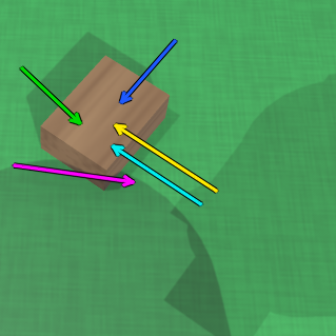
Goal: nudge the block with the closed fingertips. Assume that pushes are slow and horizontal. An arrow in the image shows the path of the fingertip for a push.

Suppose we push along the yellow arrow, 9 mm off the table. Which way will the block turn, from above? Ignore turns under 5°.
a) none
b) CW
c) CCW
a
